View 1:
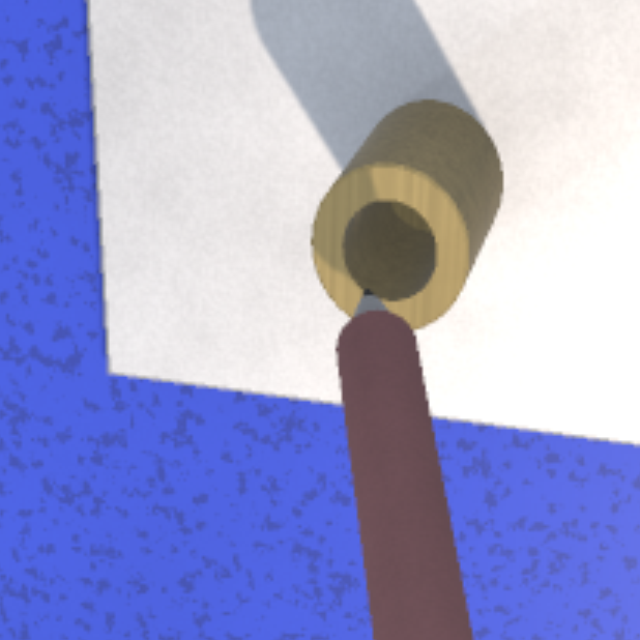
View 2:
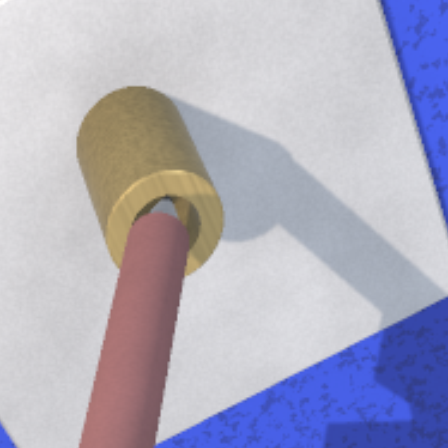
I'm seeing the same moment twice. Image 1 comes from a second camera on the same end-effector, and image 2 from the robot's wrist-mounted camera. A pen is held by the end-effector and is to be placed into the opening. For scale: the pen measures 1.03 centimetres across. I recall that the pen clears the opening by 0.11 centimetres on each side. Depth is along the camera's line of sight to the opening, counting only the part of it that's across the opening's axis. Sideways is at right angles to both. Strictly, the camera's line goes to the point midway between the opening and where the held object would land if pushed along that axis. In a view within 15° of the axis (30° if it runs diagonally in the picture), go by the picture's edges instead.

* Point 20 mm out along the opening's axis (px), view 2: x=189, y=290
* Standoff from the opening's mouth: 0.3 mm
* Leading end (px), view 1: x=367, y=292
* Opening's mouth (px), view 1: x=389, y=251
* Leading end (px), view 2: x=167, y=197
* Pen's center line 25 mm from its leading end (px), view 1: x=383, y=390
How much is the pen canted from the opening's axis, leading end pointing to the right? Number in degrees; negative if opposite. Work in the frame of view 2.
16
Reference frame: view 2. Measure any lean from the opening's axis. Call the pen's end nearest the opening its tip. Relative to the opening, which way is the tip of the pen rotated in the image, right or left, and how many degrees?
Right, 16 degrees
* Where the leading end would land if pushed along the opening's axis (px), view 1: x=368, y=291
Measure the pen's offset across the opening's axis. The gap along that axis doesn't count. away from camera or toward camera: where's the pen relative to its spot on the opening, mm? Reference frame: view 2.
toward camera, 5.6 mm
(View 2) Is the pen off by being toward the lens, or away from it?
Toward the lens, 5.6 mm.
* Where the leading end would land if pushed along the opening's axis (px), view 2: x=167, y=196
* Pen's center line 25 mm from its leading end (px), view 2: x=151, y=274
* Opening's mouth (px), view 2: x=165, y=230
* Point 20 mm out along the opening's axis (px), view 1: x=359, y=301
